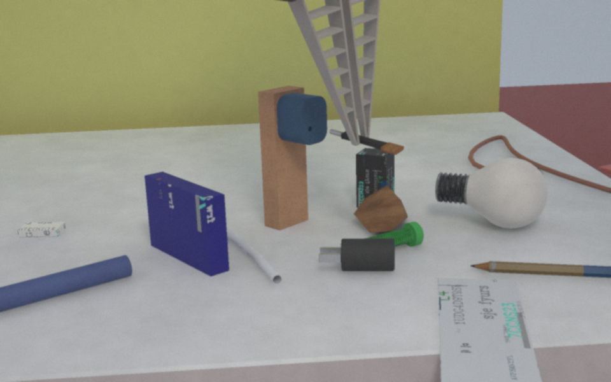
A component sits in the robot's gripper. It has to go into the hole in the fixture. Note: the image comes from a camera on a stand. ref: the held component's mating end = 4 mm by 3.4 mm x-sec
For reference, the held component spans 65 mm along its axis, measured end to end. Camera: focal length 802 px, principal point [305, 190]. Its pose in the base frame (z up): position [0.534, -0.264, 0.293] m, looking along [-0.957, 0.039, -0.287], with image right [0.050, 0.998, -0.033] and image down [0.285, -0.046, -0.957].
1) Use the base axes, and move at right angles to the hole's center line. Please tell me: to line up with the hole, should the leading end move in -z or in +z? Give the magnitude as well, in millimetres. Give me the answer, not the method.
-z, 1.0 mm
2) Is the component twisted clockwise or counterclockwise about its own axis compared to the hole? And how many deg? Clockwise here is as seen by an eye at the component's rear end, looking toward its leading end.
Can't tell exactly from this view: somewhere between 30 degrees clockwise and 38 degrees counterclockwise. I'd look again from closer, or from another side.
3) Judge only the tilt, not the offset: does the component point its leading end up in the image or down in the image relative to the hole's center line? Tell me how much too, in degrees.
Up, 5 degrees
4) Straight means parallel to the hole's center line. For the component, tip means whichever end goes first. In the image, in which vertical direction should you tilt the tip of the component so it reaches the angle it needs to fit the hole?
Down
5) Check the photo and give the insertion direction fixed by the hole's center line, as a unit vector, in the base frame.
[-0.73, -0.69, 0.00]
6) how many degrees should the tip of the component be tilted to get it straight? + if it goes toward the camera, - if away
-3°
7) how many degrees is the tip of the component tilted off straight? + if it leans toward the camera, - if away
+3°
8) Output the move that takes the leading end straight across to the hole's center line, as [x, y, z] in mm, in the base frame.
[0.3, -0.3, -1.0]
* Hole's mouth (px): [310, 129]
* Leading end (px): [330, 131]
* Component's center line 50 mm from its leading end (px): [382, 145]
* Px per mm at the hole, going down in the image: 1.3
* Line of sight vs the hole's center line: 47 degrees
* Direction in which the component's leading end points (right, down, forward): [-0.74, -0.26, 0.62]
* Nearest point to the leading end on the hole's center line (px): [330, 132]
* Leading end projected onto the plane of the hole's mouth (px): [310, 127]
